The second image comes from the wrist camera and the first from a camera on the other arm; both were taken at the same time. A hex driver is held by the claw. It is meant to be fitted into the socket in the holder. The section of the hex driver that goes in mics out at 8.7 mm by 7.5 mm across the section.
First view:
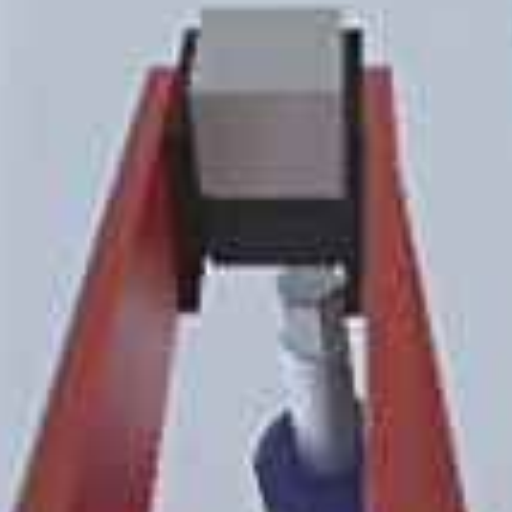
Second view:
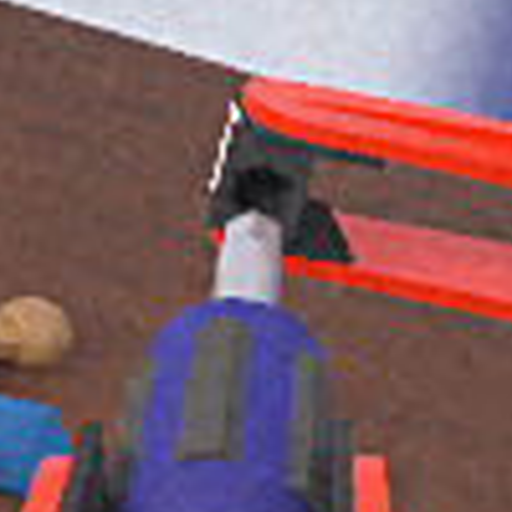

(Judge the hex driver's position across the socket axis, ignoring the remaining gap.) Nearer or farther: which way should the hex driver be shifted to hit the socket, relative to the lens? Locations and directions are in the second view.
Nearer
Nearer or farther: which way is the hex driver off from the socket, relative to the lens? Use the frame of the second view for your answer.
Farther
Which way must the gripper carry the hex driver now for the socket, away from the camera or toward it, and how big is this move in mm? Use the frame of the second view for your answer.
Toward the camera, 3 mm.
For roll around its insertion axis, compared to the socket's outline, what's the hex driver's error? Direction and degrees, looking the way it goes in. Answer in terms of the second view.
Counterclockwise 11°
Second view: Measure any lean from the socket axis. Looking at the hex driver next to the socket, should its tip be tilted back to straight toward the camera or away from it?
Its tip should be tilted back away from the camera.
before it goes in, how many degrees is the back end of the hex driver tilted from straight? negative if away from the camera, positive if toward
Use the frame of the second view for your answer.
-3°
